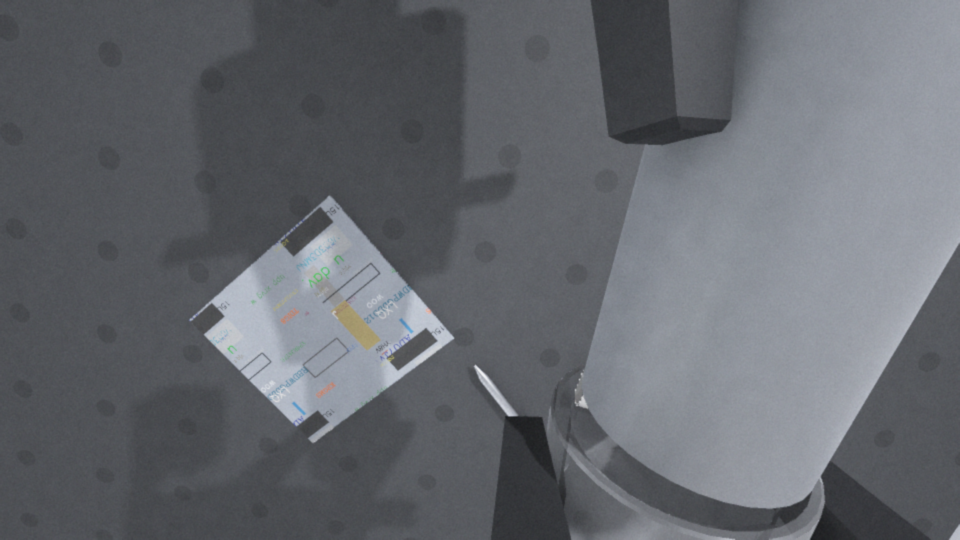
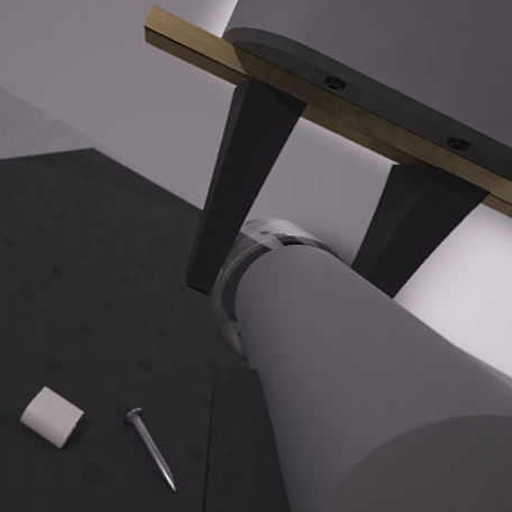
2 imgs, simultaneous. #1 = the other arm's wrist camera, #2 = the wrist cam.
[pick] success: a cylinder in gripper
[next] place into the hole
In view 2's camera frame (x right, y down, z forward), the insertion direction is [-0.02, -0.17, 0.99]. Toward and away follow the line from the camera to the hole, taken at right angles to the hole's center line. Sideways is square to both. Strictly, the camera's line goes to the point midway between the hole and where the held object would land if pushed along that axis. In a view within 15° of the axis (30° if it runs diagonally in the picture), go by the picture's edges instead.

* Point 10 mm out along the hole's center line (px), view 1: (685, 370)
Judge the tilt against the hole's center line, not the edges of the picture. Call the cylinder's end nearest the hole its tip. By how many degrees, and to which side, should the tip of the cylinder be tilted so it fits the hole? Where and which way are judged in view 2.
4° to the left
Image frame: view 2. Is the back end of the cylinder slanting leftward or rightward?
It slants leftward.
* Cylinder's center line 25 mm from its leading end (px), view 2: (325, 347)
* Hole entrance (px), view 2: (286, 305)
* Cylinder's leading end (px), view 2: (296, 304)
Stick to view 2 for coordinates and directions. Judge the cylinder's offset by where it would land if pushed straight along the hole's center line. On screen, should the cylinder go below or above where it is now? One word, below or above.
below
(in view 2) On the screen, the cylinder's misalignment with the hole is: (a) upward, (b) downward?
(a) upward
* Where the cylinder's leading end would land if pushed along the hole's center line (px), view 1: (679, 434)
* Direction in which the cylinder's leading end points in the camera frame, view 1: [-0.13, 0.93, 0.35]
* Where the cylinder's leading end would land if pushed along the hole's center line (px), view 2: (291, 297)
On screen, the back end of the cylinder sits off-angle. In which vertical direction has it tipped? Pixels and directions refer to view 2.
Up
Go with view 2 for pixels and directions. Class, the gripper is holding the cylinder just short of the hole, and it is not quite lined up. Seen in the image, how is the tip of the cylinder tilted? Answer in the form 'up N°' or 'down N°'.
down 2°
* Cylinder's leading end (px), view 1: (685, 411)
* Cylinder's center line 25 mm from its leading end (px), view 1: (747, 256)
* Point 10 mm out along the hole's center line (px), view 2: (298, 322)
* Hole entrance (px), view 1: (671, 423)
